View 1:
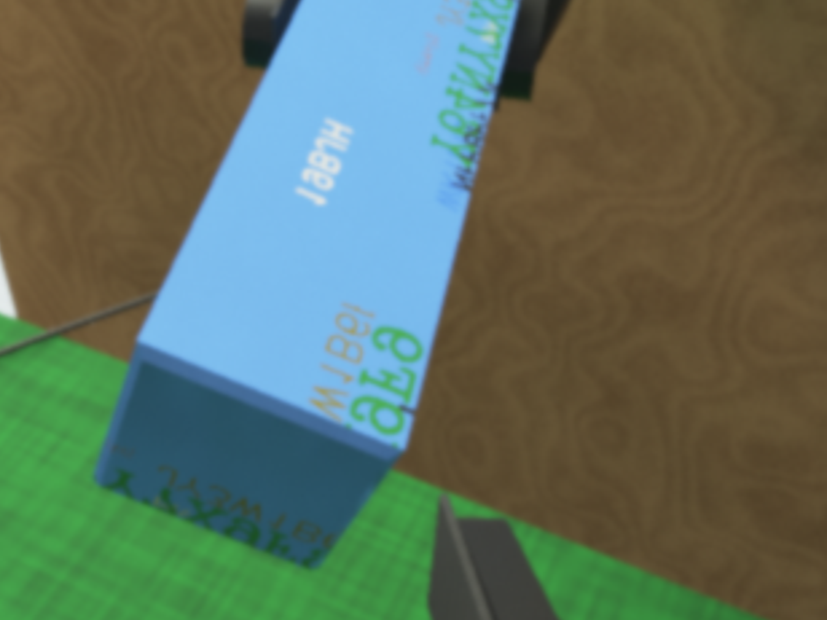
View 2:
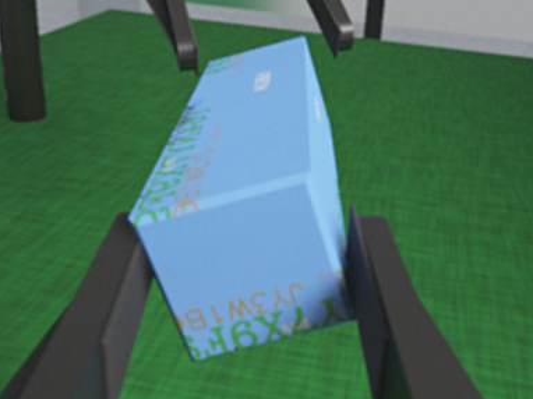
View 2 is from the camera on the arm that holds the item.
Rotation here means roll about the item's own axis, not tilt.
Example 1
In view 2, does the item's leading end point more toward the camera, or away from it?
Away
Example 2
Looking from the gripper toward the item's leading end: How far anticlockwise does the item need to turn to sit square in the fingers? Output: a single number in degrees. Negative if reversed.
-19
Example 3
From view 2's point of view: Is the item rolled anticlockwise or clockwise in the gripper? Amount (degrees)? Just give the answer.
Anticlockwise, 19°
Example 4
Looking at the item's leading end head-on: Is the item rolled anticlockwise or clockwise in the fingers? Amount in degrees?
Clockwise, 19°
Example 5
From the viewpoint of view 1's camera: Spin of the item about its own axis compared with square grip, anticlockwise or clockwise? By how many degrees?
Clockwise, 19°
